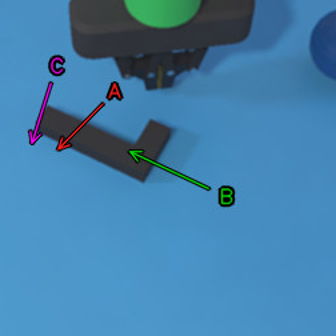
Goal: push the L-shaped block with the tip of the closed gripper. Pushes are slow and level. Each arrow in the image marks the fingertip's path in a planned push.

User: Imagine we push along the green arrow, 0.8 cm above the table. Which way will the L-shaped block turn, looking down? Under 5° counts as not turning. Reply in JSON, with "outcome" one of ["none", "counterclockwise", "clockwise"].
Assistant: {"outcome": "none"}
